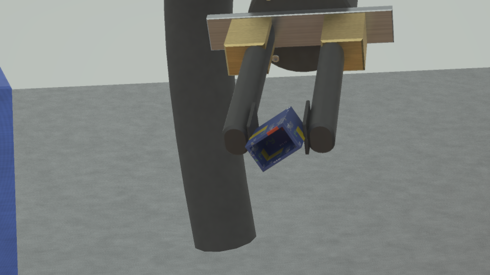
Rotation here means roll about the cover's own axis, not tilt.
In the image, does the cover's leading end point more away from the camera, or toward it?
Toward

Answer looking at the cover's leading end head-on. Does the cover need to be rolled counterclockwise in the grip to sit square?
No

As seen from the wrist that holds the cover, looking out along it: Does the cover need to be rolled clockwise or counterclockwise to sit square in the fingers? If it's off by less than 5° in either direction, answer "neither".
Counterclockwise
